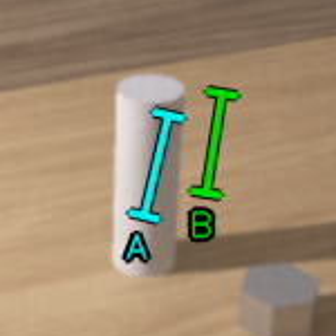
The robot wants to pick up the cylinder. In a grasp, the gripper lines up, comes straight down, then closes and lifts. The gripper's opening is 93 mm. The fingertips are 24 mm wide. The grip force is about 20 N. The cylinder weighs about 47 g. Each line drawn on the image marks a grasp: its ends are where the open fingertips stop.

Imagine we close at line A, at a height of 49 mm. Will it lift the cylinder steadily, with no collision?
Yes
